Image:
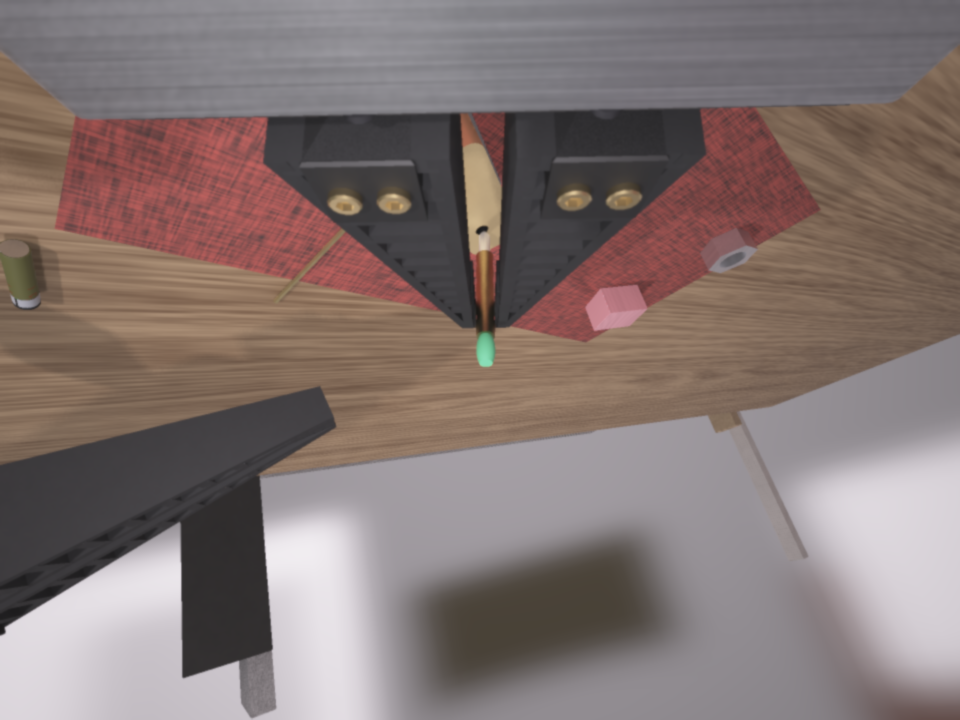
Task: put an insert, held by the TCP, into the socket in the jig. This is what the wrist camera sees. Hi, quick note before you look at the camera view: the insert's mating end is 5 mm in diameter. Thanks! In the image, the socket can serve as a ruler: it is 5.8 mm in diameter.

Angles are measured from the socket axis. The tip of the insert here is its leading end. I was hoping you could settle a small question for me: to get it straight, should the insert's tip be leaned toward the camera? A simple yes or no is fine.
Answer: Yes
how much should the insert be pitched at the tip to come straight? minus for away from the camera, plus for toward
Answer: +15°
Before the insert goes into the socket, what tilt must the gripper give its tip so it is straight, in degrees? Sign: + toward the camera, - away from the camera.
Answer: +15°
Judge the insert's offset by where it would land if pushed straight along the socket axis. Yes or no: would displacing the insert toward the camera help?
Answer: Yes
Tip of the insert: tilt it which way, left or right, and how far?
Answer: 15° to the left
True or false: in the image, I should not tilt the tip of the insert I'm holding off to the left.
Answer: False
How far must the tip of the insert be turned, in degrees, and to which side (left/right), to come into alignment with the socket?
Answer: 15 degrees, left
